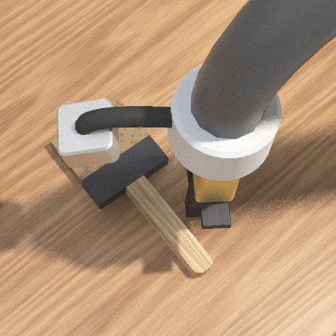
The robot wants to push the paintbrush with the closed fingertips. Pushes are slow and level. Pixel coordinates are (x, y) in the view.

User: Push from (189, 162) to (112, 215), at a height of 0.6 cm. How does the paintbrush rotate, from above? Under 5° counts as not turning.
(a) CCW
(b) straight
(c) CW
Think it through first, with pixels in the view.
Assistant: In the view, it goes mostly left.
The center of mass is at (127, 175).
The push's line passes below the center of mass.
Pushing left, below the center of mass, turns it clockwise.
Answer: c
